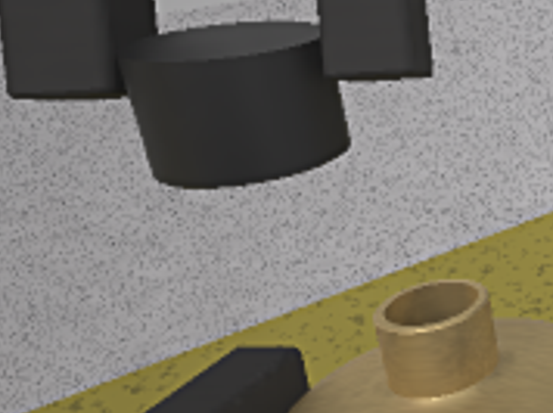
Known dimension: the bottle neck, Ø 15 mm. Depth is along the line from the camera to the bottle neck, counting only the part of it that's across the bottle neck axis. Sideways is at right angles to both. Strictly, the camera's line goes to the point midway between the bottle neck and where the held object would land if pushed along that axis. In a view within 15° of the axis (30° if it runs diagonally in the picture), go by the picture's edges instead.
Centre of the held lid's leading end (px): (257, 157)
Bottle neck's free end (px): (432, 303)
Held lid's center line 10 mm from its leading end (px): (238, 85)
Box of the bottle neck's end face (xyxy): [372, 277, 488, 331]
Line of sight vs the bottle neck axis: 63°
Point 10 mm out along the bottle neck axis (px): (420, 241)
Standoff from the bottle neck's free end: 24 mm
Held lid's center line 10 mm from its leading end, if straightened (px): (238, 85)
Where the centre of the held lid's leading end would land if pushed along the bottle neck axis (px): (298, 318)
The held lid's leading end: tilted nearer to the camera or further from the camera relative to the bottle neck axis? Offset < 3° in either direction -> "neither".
neither
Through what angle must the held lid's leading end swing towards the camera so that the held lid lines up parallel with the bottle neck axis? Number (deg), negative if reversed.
0
